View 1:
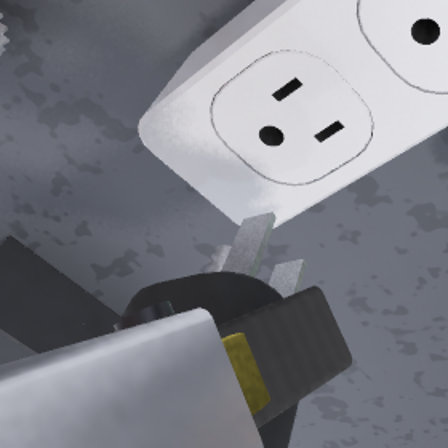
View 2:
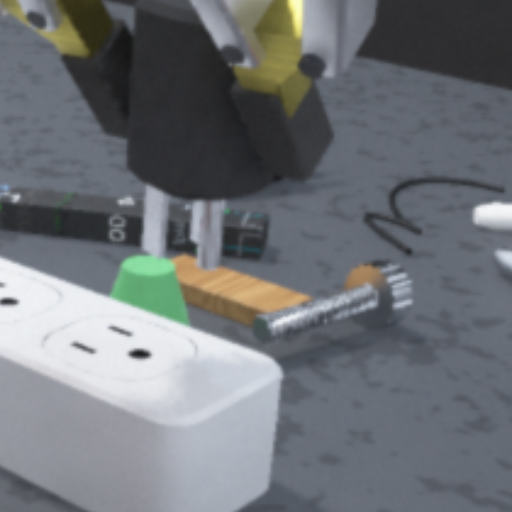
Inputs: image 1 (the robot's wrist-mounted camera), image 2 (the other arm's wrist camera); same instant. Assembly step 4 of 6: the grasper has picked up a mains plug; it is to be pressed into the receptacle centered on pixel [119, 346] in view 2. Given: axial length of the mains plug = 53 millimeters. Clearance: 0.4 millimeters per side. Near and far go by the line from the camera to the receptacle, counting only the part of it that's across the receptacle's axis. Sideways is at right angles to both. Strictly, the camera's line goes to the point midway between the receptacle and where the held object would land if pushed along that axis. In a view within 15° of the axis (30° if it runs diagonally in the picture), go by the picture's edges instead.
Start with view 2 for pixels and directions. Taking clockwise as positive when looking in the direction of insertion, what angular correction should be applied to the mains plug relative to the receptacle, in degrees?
-17°
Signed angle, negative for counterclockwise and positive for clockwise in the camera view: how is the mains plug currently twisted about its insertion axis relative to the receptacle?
17°
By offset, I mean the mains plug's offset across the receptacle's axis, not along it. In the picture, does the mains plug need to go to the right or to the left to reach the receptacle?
It needs to go to the left.
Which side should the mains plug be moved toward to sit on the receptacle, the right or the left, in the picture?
left
